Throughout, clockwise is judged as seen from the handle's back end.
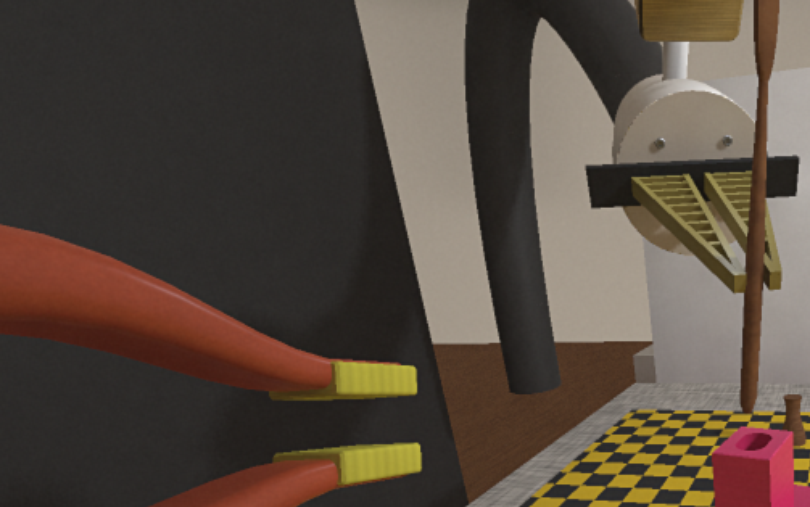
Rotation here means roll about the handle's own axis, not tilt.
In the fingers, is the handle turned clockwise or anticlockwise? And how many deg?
Clockwise, 24 degrees

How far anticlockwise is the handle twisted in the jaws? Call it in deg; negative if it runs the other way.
-24
